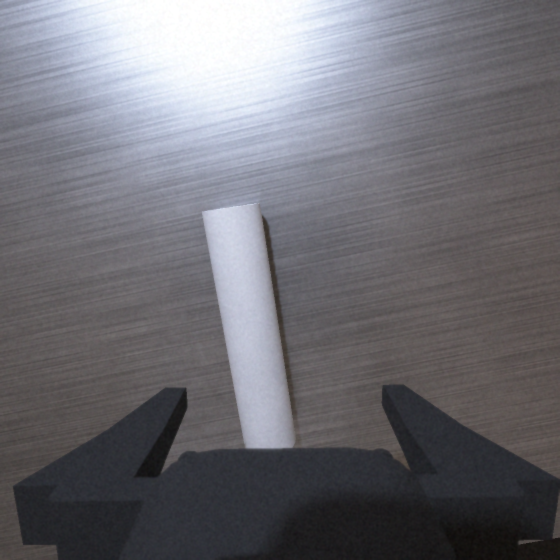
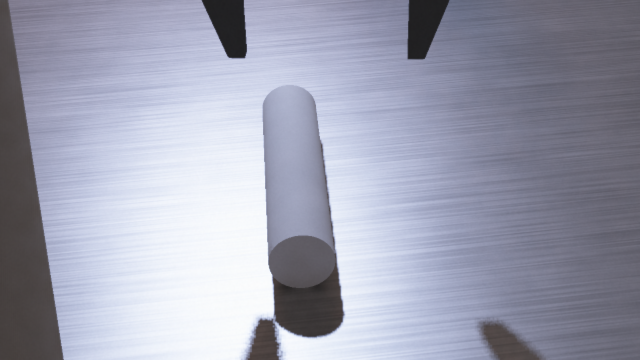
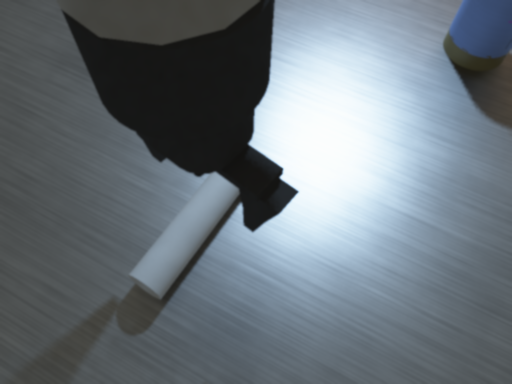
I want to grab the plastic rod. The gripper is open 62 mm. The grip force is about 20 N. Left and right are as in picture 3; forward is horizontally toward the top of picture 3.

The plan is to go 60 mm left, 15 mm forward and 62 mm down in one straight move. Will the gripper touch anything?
Yes
